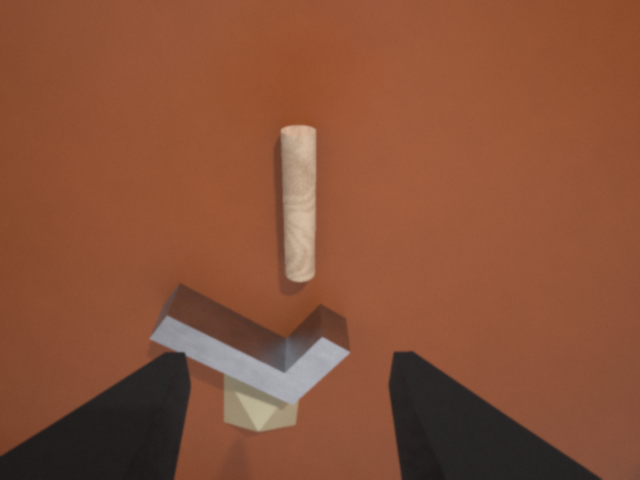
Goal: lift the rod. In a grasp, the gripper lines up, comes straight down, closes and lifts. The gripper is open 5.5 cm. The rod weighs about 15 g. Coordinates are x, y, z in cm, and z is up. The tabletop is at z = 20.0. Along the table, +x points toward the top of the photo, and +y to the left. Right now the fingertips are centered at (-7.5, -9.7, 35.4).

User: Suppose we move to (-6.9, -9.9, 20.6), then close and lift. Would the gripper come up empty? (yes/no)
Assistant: no

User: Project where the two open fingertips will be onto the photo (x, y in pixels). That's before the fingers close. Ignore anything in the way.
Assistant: (250, 149) and (350, 151)

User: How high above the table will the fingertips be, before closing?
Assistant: 0.6 cm

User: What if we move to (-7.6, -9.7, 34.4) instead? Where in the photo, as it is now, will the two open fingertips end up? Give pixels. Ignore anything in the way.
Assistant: (196, 343) and (384, 343)

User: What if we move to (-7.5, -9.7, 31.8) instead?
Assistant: (211, 286) and (373, 286)
